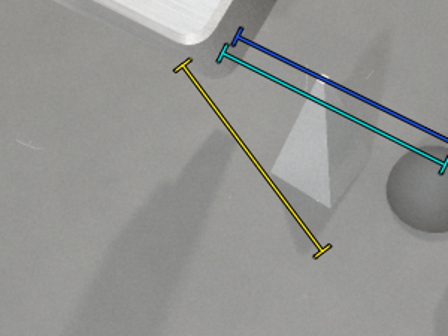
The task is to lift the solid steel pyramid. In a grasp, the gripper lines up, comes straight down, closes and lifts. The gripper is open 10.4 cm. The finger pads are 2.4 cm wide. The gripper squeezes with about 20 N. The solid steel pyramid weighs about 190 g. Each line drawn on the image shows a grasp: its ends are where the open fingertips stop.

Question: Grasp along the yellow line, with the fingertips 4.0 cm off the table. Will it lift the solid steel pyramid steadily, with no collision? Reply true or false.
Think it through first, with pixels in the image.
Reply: Open fingertips: (182, 65) and (322, 251)
Way in: clear.
Between the pads: nothing. They close 1.5 cm to the side of it.
Answer: false
